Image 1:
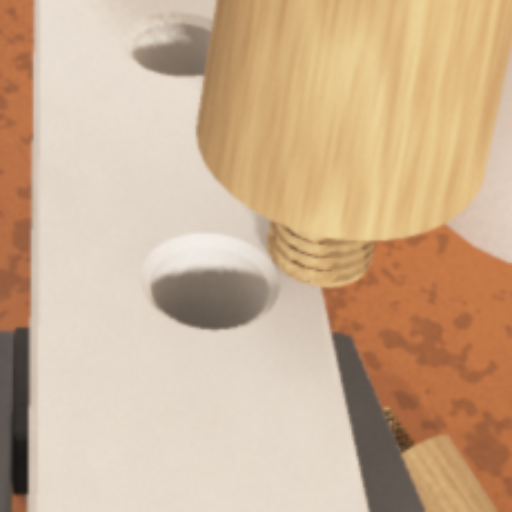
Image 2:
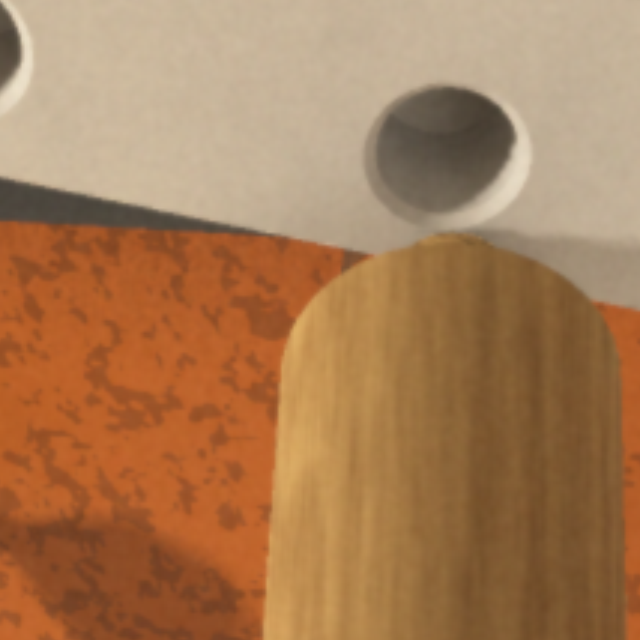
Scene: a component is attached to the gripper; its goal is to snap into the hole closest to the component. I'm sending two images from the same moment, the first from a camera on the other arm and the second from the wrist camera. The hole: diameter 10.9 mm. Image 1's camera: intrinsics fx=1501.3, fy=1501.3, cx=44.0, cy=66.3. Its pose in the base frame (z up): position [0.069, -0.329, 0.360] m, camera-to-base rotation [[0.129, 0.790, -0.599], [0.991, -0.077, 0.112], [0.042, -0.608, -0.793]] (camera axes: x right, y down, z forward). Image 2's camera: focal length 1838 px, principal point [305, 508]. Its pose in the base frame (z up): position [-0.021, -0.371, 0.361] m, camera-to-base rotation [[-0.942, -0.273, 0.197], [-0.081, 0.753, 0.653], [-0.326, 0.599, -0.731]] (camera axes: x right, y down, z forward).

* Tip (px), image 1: [318, 251]
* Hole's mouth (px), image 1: [210, 280]
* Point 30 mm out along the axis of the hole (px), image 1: [234, 5]
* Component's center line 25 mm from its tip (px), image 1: [358, 35]
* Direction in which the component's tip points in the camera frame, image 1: [-0.02, 0.79, 0.61]
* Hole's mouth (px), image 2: [446, 158]
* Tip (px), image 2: [452, 281]
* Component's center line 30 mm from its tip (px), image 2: [446, 534]
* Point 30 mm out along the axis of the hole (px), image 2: [458, 397]
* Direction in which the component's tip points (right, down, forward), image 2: [0.07, -0.66, 0.75]
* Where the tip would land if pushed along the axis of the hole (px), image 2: [452, 278]
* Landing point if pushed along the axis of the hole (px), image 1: [318, 255]
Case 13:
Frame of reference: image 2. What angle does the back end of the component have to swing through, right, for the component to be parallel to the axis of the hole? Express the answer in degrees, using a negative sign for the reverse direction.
2.4
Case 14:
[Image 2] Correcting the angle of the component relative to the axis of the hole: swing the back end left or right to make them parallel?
Right
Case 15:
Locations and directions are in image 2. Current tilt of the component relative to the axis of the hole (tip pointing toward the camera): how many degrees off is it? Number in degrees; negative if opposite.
0.4
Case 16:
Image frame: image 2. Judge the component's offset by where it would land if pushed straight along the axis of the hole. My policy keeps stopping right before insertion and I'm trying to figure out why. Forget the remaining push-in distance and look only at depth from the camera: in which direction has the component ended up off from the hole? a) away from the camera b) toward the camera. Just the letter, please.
a
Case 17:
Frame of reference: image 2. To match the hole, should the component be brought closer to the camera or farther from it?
Closer
